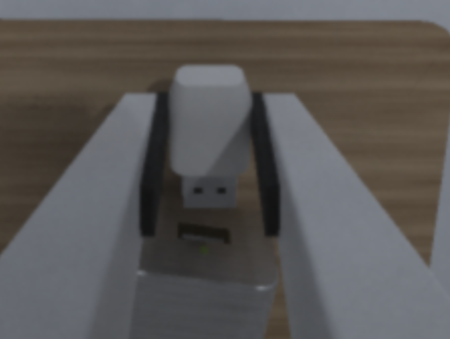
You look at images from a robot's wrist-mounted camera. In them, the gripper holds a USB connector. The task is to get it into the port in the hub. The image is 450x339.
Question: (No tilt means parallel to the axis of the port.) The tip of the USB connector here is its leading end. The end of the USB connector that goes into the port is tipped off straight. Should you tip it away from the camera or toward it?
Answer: toward
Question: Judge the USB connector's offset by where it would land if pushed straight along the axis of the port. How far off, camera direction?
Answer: 1.1 mm too far from the camera.
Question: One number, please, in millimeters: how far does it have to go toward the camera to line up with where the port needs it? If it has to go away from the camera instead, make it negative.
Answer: +1.1 mm
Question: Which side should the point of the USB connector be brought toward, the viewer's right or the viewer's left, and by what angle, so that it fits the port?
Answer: The viewer's left, 8°
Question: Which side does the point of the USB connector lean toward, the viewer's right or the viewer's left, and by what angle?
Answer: The viewer's right, 8°
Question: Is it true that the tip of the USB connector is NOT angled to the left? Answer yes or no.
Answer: yes
